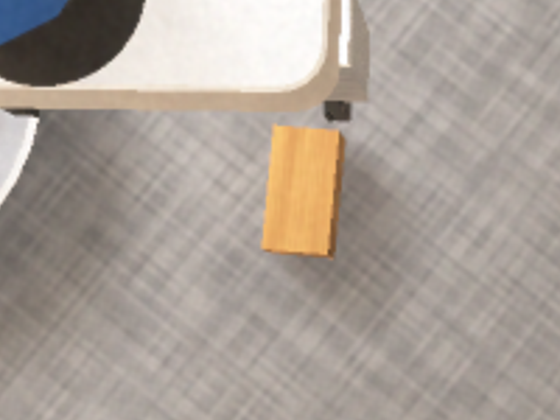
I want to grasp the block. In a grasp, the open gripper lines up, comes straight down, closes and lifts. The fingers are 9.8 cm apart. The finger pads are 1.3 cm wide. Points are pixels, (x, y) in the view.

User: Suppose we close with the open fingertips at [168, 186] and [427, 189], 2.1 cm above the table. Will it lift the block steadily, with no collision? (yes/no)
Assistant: yes
